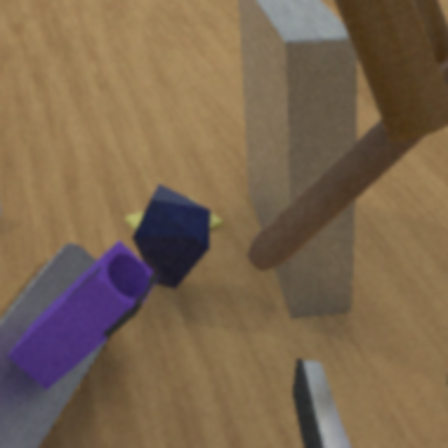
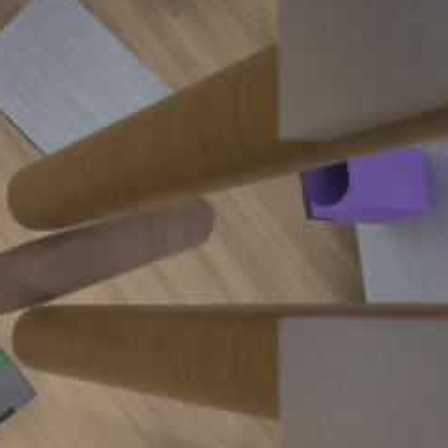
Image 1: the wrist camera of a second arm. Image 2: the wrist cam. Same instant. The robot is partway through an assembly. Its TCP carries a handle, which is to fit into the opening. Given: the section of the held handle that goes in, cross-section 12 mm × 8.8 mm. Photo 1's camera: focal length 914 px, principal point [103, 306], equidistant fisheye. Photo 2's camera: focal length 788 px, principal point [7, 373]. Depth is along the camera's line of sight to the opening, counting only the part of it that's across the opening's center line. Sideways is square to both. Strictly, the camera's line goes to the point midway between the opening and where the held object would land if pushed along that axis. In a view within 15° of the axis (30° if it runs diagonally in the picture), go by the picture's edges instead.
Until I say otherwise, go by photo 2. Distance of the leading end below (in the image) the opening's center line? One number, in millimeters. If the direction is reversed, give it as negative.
11.6
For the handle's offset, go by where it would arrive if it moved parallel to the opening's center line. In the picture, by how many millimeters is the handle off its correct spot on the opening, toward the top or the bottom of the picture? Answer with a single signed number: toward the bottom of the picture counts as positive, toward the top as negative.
+11.6 mm
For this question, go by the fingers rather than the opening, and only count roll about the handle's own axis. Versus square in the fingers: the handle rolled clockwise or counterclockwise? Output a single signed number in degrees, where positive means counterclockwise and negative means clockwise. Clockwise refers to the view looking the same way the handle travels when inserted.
-12
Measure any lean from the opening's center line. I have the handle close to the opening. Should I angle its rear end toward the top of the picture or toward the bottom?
Top
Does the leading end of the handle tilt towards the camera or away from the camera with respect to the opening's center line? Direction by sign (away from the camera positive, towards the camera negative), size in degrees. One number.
4
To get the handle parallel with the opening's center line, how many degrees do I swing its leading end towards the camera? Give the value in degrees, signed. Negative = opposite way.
4
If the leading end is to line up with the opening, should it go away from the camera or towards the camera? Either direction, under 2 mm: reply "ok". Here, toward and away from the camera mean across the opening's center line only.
towards
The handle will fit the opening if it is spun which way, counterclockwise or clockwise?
counterclockwise
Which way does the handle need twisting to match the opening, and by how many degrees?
Counterclockwise, 20°
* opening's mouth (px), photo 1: [128, 275]
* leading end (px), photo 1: [256, 261]
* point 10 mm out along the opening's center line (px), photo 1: [154, 251]
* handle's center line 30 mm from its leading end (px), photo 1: [354, 172]
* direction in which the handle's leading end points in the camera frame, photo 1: [-0.64, 0.62, 0.45]
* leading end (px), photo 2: [204, 217]
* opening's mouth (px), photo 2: [326, 177]
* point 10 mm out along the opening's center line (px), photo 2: [303, 173]
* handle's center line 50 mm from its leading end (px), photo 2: [57, 265]
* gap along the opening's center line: 23.1 mm
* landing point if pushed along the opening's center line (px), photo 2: [260, 220]
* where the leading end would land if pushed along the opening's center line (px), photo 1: [191, 314]
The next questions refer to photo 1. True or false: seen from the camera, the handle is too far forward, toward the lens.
False
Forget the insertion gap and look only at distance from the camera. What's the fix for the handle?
Move it toward the camera.
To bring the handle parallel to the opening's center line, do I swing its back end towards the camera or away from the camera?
towards
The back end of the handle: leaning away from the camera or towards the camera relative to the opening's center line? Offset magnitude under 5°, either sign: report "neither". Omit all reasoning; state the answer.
away
